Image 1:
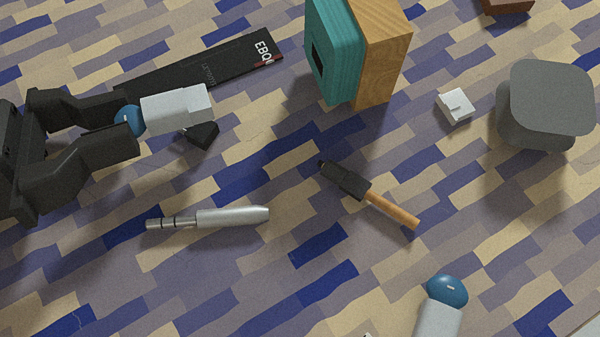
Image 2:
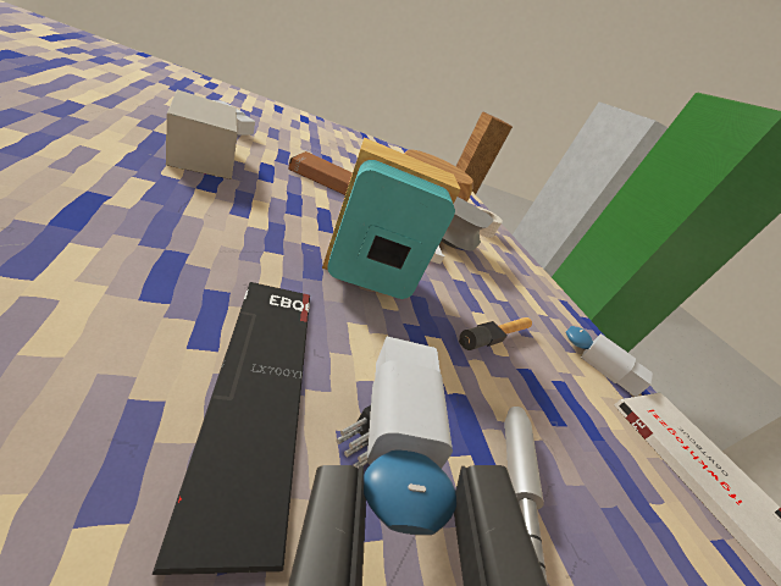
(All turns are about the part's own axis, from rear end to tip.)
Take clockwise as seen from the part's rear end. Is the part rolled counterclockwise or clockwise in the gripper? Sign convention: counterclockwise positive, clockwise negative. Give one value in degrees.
-17

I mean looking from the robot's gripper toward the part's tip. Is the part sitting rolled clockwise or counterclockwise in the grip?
Clockwise
